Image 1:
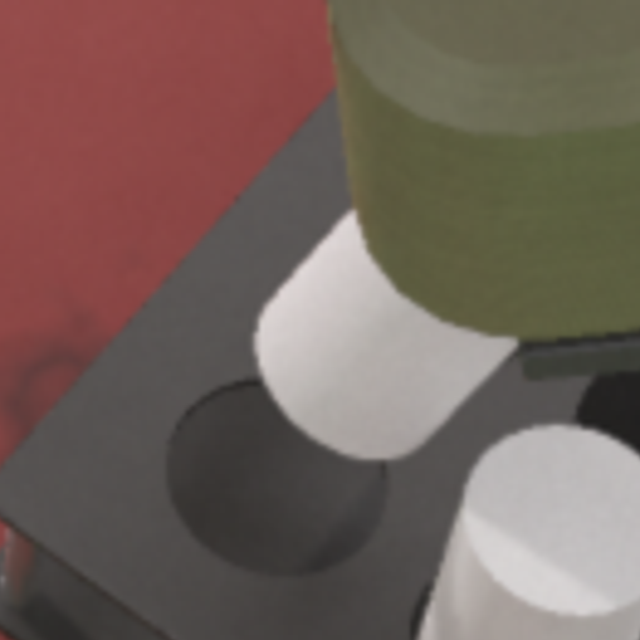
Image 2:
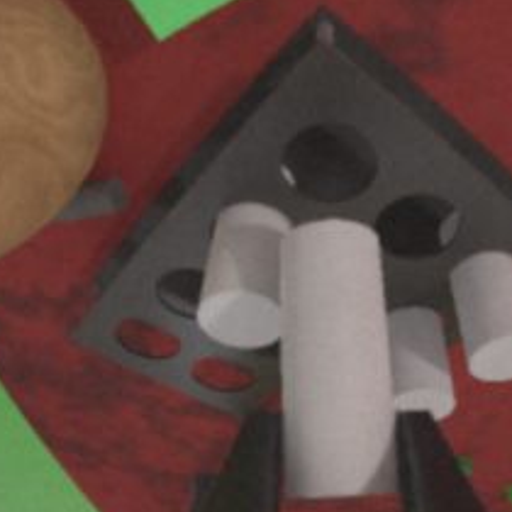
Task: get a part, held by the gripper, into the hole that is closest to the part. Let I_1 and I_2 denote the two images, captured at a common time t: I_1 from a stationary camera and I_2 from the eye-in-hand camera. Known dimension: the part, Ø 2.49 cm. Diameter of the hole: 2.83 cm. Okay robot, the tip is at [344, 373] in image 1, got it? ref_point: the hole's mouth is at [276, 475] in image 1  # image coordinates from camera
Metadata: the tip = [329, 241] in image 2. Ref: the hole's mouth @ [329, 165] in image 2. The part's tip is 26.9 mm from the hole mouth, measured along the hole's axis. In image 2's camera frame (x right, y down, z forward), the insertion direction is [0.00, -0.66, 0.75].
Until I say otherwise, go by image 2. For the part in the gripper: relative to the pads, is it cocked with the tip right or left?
left

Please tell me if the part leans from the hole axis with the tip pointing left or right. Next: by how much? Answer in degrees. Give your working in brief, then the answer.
Tip at [329, 241]
50 mm back along its center line: [339, 439]
If it were straight, that would be at [331, 414]
The difference has a component of 8.2 px right
At about 4.79 px/mm, that's 8.2 / 4.79 = 1.7 mm
Its rear end leans asin(1.7 / 50) = 2° that way, so its tip points left
=> left, 2°

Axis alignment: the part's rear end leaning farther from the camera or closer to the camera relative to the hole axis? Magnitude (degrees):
farther, 20°

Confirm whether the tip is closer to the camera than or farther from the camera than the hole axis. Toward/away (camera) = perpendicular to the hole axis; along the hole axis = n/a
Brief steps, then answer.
Image 2: tip at [329, 241], hole at [329, 165]
Image 1: tip at [344, 373], hole at [276, 475]
Let g be the gap along the axis, d the offset away from image 2's camera, and s the offset to the right in image 2
s ≈ -0.5 mm
In image 2 it looks 19.4 mm out along the axis: 0.57 g + 0.82 d = 19.4
In image 1 it looks 5.0 mm across the axis (right is positive): 0.94 d - 0.33 s = 5.0
Solving: g = 26.6 mm, d = 5.1 mm
=> farther
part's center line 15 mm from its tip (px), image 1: [402, 311]
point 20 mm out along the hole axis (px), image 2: [330, 208]
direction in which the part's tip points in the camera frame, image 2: [-0.04, -0.88, 0.47]
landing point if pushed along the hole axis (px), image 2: [328, 179]
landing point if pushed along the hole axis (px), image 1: [317, 477]
